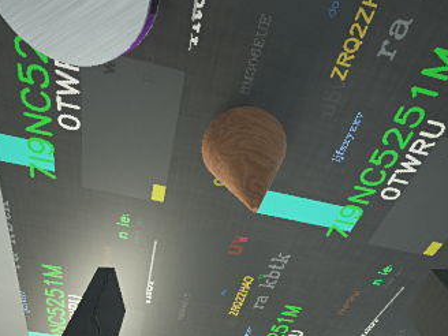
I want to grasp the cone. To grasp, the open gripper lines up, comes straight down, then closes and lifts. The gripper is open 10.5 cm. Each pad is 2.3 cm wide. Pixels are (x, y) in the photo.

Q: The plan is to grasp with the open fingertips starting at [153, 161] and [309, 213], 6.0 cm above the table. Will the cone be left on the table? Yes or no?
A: No
